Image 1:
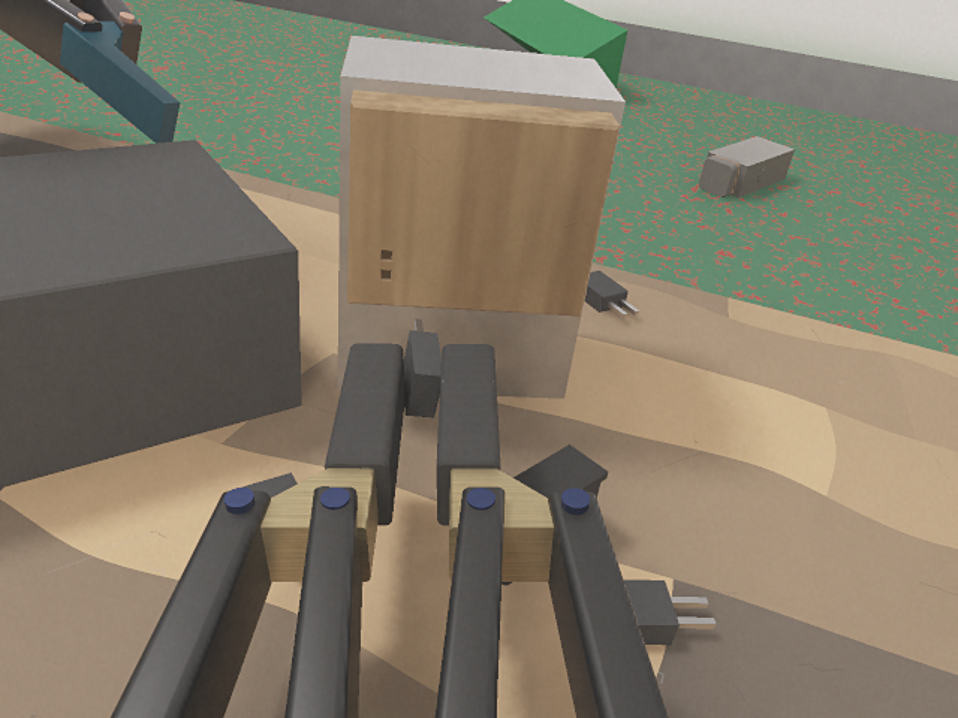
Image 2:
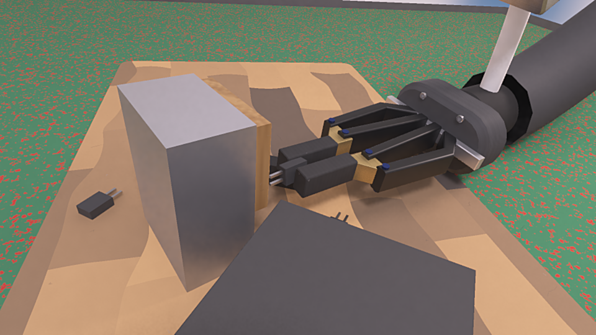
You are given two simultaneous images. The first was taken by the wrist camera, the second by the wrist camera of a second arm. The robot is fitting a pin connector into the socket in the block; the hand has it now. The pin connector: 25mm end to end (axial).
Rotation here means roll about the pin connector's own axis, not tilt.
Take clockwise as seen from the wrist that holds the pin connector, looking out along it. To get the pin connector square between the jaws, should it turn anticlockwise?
Yes
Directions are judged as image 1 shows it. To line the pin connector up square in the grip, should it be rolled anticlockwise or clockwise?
Anticlockwise
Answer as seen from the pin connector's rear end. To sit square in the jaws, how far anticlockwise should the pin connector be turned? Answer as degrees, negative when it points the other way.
11.5
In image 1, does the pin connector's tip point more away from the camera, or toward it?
Away
